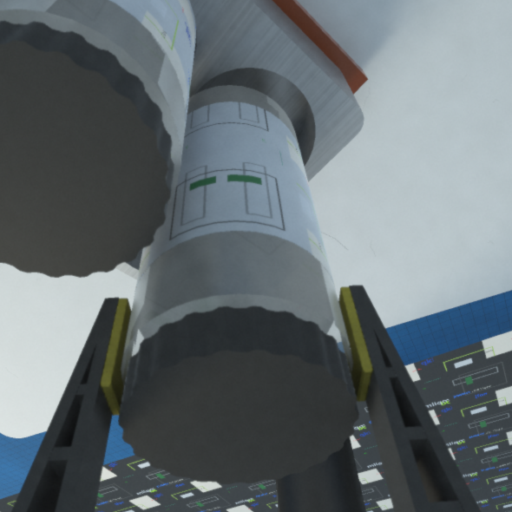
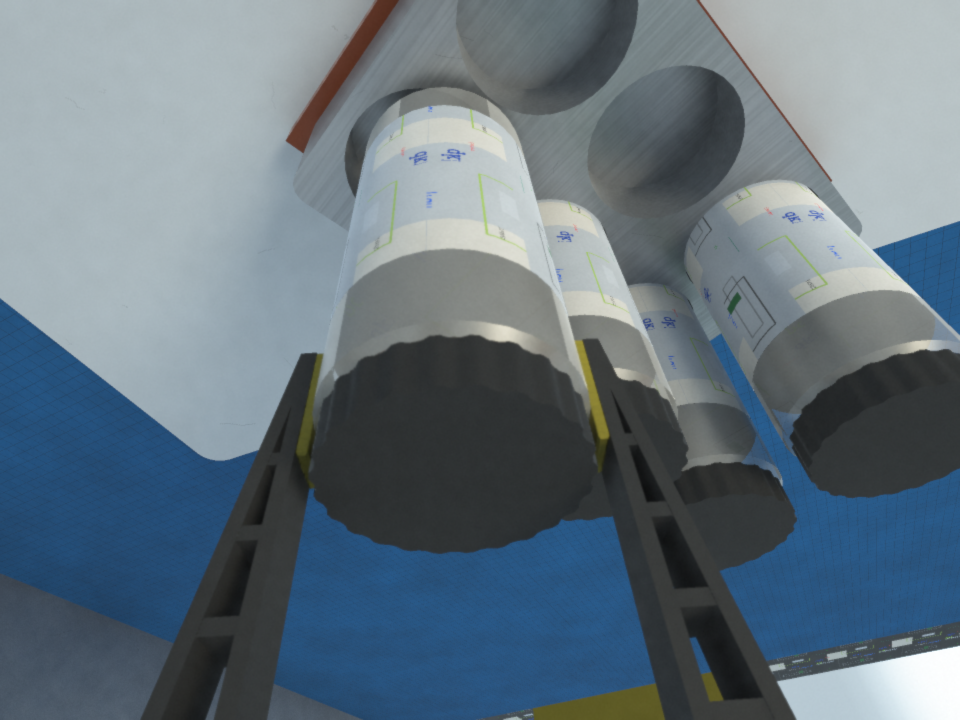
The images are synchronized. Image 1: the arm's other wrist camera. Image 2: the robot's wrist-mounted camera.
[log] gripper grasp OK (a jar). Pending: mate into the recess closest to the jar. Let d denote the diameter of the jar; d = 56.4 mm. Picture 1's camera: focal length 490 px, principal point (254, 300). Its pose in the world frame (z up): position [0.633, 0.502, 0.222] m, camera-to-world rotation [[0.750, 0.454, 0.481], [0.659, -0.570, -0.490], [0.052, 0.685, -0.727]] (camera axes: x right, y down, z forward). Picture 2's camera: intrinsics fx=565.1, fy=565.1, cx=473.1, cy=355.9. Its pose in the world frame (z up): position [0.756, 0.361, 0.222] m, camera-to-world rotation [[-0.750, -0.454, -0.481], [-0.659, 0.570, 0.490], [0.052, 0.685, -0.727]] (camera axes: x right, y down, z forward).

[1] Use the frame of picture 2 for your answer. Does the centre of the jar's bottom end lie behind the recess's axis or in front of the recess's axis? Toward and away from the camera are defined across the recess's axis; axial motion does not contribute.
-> in front
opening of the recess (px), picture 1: (248, 138)
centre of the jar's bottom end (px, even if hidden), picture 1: (230, 151)
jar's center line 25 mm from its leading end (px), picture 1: (231, 181)
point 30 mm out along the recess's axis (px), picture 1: (252, 172)
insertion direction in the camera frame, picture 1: [-0.05, -0.68, 0.73]
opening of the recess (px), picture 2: (423, 169)
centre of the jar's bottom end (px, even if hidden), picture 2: (444, 167)
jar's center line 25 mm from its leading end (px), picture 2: (445, 201)
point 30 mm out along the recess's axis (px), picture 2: (422, 209)
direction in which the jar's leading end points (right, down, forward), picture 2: [-0.05, -0.68, 0.73]
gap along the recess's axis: 6 mm
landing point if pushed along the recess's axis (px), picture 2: (444, 160)
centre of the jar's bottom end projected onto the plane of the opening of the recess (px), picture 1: (230, 145)

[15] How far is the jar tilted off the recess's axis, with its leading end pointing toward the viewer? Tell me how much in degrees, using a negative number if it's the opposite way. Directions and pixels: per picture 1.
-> 0
